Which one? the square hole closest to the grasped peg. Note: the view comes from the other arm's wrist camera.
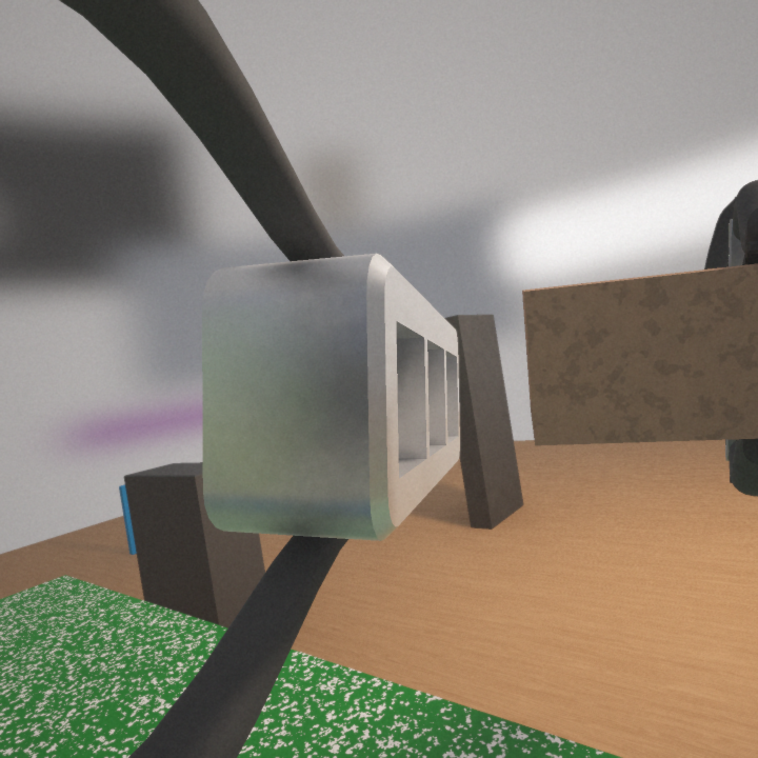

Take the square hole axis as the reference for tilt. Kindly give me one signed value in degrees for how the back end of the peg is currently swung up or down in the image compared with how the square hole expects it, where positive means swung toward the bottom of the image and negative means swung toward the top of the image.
-3°

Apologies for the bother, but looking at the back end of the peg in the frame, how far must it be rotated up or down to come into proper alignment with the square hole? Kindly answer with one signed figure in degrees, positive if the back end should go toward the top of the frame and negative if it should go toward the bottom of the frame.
-3°

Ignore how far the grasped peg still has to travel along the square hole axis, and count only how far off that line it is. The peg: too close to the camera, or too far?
Too close

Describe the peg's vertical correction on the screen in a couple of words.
Move it down

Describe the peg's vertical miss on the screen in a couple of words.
Too far up
